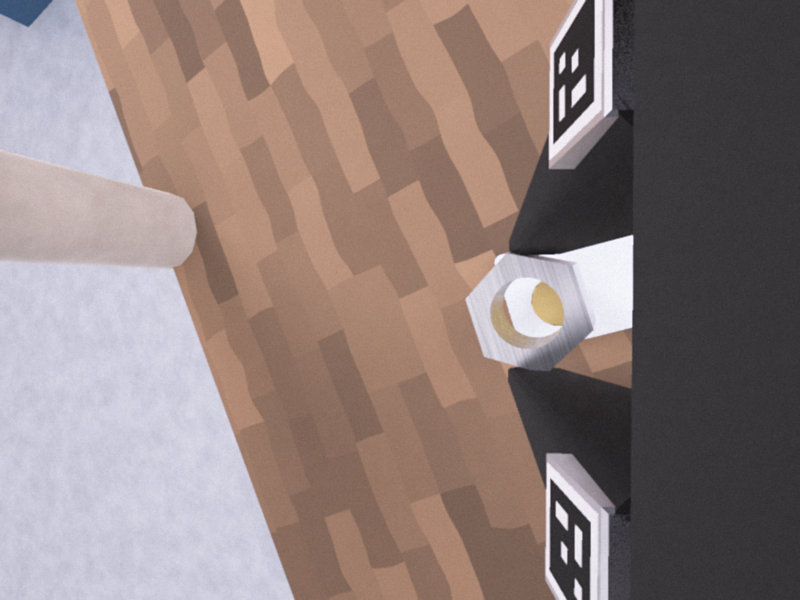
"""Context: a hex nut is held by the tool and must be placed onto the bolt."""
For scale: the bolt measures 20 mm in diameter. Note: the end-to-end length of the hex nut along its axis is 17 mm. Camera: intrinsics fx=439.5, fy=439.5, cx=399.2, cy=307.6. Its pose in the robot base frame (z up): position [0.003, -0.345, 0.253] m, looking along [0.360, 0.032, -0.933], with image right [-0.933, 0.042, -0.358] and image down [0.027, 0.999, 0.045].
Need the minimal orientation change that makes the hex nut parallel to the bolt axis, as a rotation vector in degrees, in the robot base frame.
[6, -5, 0]
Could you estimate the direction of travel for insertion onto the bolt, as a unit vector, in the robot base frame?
[0.00, 0.00, -1.00]
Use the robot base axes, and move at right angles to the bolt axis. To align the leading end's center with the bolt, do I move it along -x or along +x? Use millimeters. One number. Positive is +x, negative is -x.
-6.5
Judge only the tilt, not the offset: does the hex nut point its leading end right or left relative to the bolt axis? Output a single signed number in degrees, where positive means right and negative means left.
4.9
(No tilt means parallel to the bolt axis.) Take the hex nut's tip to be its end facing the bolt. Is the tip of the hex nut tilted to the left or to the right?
The tip is tilted to the right.
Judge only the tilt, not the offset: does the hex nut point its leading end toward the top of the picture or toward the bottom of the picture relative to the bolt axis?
up
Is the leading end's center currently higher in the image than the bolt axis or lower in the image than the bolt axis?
lower
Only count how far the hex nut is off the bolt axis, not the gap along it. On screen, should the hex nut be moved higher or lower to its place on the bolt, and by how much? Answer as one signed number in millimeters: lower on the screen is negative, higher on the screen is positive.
+1.0 mm
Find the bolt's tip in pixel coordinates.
(558, 300)
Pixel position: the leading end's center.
(535, 305)
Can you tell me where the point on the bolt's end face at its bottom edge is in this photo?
(557, 324)
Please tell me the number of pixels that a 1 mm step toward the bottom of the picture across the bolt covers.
2.7
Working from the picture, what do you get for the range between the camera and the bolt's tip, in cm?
17.5 cm
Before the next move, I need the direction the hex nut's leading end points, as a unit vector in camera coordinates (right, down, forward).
[0.43, -0.15, 0.89]
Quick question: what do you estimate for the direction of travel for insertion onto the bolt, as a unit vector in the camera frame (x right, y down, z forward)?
[0.36, -0.05, 0.93]
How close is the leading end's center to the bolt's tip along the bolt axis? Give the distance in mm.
Unclear from nearly end-on: roughly 21 to 39 mm. A look from the side would settle it.
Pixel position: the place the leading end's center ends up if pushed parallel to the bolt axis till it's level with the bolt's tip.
(540, 302)
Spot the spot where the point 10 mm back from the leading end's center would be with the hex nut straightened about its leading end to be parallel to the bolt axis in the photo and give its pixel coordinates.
(532, 306)
